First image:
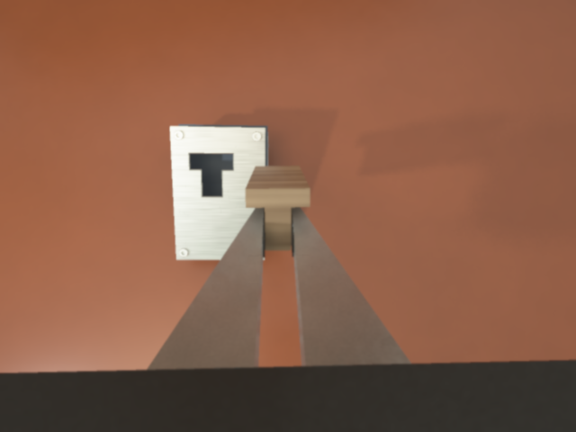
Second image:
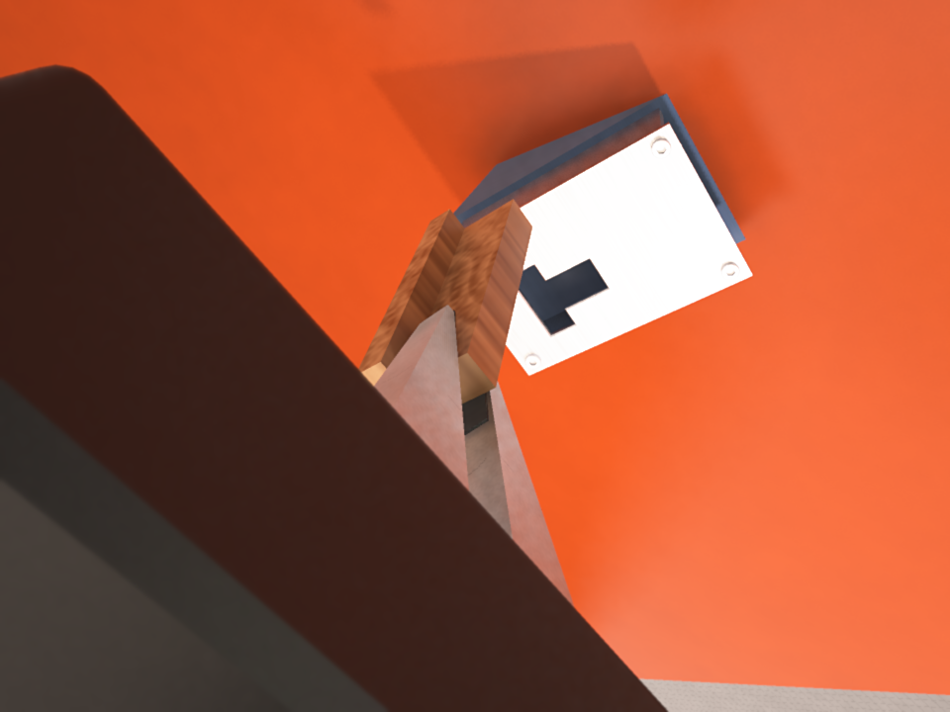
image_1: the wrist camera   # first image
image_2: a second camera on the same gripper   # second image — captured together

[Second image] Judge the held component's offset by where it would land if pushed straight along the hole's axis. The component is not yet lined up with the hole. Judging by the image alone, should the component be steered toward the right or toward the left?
Toward the right
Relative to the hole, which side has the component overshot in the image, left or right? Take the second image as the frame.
Left
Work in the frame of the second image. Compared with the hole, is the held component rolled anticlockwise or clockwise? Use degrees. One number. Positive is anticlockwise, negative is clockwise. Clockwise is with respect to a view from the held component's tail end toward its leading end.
1.4
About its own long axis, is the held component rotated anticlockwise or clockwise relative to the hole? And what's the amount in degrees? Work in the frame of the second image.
anticlockwise, 1.4°
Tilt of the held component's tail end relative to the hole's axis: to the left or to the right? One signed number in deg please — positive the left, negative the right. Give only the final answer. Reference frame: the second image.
0.0
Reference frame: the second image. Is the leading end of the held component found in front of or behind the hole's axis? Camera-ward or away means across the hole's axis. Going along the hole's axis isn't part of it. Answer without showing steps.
in front
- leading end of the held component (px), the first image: (277, 187)
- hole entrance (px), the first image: (211, 175)
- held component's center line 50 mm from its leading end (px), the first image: (277, 204)
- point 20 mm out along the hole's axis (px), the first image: (206, 179)
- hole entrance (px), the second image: (564, 291)
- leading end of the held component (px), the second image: (488, 233)
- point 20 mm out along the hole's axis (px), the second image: (560, 320)
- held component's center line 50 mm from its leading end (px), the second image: (459, 320)
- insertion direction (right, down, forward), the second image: [0.16, -0.56, 0.81]
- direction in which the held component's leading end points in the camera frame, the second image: [0.16, -0.56, 0.81]
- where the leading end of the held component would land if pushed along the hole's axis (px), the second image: (502, 190)
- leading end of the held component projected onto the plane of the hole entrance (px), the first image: (277, 179)
